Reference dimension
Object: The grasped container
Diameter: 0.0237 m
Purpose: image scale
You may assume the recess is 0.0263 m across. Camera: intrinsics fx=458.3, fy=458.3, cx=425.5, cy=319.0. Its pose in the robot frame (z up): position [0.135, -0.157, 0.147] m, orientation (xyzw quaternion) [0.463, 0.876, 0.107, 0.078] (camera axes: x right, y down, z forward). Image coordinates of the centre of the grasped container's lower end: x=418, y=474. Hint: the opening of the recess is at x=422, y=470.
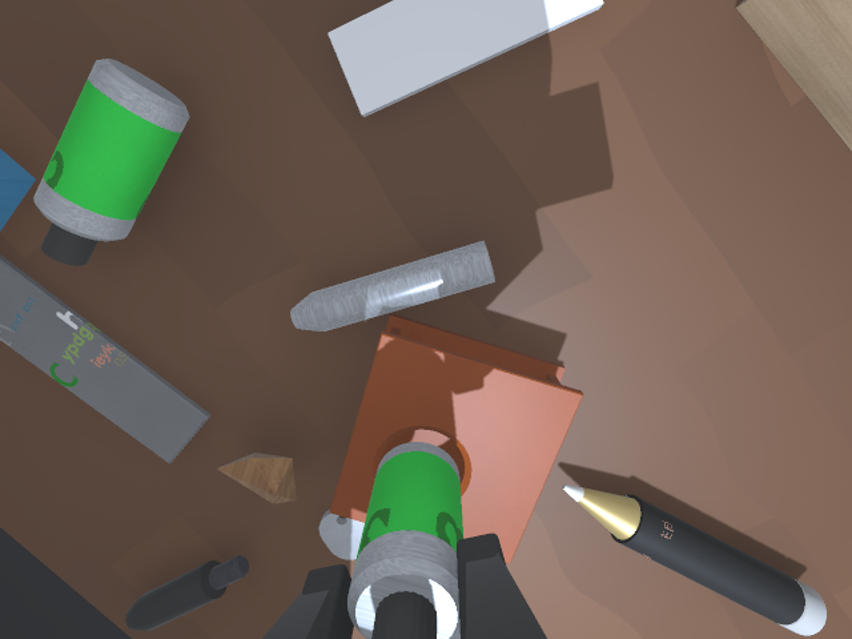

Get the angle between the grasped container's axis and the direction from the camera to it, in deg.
34 degrees
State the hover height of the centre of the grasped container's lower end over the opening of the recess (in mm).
7.9 mm
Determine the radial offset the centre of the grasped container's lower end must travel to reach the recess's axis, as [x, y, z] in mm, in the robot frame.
[2.7, 2.7, 0.0]
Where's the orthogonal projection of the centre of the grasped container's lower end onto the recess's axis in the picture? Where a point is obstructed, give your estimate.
x=421, y=486
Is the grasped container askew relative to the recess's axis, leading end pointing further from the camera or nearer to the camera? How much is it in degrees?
0 degrees
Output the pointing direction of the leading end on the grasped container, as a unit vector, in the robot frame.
[0.00, -0.01, -1.00]
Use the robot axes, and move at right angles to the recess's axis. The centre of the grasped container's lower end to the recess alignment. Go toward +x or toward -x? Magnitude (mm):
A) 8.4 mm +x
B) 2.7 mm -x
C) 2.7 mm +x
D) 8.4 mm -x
C
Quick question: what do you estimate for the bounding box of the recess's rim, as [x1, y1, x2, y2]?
[379, 432, 465, 507]
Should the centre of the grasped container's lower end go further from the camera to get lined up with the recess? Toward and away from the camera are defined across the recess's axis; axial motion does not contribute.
Yes
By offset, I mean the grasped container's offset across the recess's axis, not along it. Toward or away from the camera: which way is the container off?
Toward the camera
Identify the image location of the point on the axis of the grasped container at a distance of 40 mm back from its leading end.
x=408, y=591
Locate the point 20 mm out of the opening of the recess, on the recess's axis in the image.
x=418, y=514
